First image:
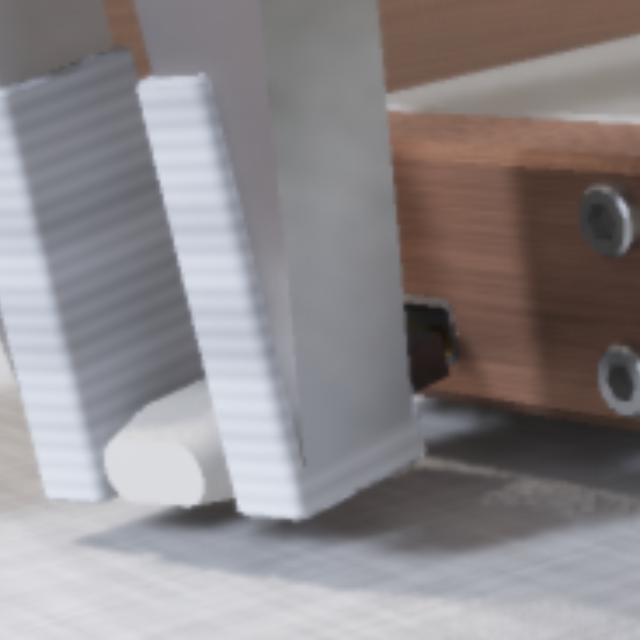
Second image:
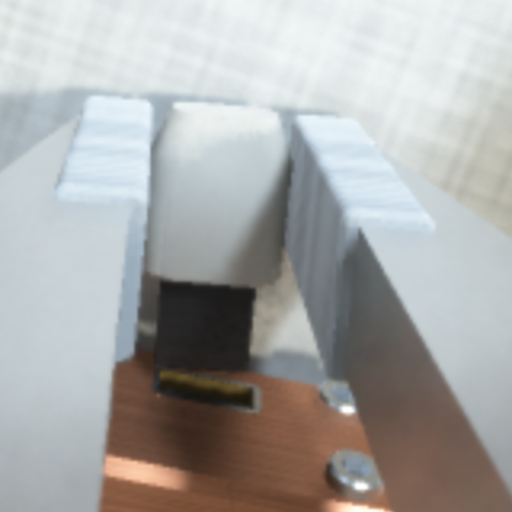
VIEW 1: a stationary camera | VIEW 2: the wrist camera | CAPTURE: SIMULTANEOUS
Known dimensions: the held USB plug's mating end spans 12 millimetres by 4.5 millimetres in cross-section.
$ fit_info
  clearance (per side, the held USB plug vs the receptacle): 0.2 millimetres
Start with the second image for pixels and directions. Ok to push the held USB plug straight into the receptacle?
Not yet. Tilt the held USB plug's back end 6.2° right and 4.9° to the near side, pivoting on its tip. Twist it 2.9° clockwise, as seen from its back end. Move the held USB plug 1.6 mm right and 1.7 mm to the near side. Then slide it straight in.
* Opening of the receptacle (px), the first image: (409, 326)
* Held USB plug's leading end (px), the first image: (402, 352)
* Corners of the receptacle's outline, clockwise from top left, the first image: (366, 297), (448, 307), (454, 356), (372, 345)
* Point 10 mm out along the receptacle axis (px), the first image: (330, 349)
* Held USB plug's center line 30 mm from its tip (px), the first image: (178, 460)
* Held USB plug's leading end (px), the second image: (200, 362)
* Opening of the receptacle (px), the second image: (207, 389)
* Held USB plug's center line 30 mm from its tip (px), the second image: (223, 134)
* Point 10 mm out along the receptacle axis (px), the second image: (222, 318)
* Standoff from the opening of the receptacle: 2.4 mm
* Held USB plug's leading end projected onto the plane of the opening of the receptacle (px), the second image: (196, 379)
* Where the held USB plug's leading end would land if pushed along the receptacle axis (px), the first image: (421, 346)
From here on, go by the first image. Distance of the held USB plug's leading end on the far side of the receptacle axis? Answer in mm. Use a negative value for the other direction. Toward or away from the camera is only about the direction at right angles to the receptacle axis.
-0.9
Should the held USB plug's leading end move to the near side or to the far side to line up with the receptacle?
Far side
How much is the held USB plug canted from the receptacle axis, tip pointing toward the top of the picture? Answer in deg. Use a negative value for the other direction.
6.7
